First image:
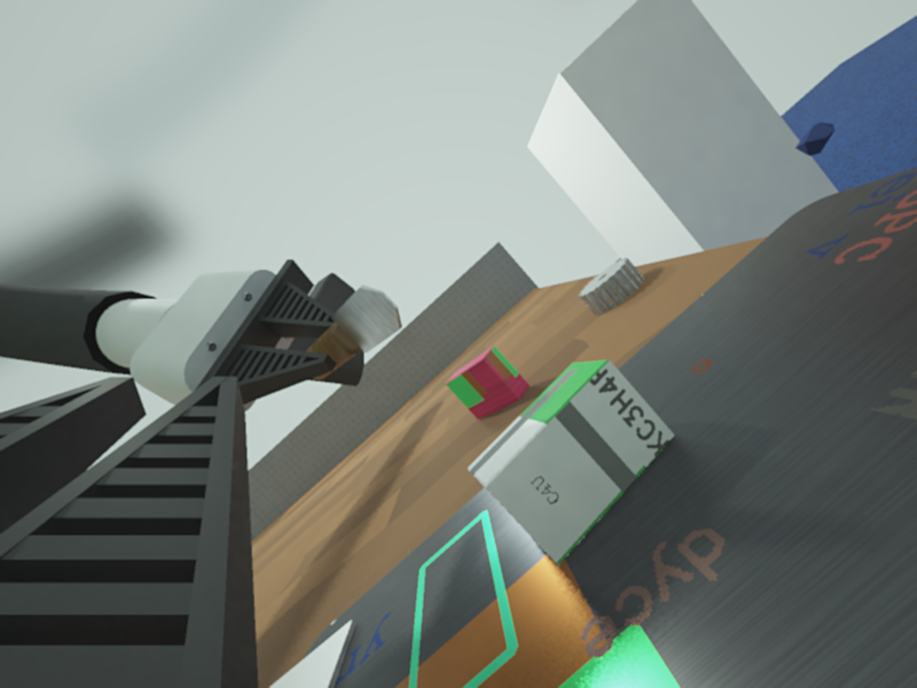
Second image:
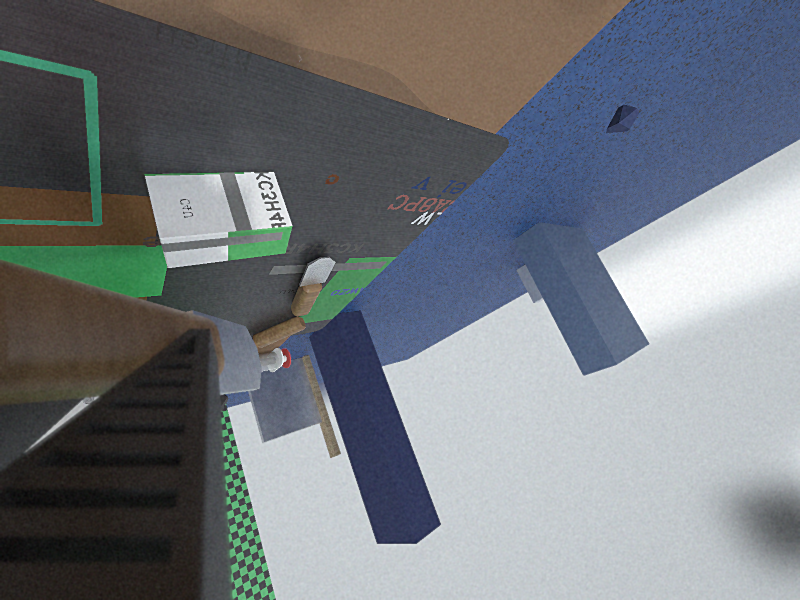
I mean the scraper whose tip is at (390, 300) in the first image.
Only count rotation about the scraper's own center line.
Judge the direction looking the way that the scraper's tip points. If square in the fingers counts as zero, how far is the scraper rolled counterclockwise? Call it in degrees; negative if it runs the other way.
16

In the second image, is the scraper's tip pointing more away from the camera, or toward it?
away
